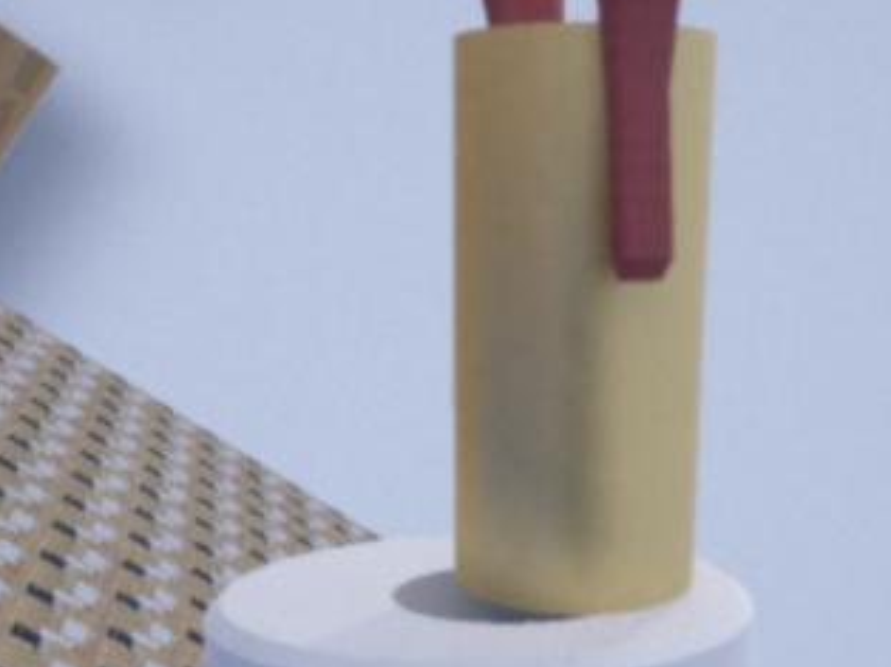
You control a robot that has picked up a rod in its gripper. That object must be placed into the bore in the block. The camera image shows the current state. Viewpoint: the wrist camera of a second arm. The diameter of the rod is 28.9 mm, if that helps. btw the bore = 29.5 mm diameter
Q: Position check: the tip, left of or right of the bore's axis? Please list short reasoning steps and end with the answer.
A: Tip at (572, 571), bore at (514, 590)
Gap along the axis ≈ 1.8 mm
Pushed straight in, it lands at (572, 586)
Its miss has a component of 58.8 px right
Scale that way ≈ 8.27 px/mm
Offset = 58.8 / 8.27 = 7.1 mm
Final answer: Right
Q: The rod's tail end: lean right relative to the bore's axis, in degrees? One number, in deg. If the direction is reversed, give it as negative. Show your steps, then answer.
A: Tip at (572, 571)
50 mm back along its center line: (581, 147)
If it were straight, that would be at (566, 151)
The difference has a component of 13.3 px right
At about 8.79 px/mm, that's 13.3 / 8.79 = 1.5 mm
Its tail end leans asin(1.5 / 50) = 2° that way, so its tip points left
Final answer: 2
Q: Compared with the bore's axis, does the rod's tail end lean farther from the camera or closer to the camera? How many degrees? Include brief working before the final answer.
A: If it were straight, the rod would be seen about 77° from end-on
It's seen about 71° from end-on
Its tail end leans 77 - 71 = 6° closer to the camera, so its tip points farther from the camera
Final answer: 6° closer
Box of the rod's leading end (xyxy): [455, 535, 692, 615]
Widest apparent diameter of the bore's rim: 245 px
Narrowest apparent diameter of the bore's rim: 60 px
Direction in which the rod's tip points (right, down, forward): [0.00, 0.97, 0.23]
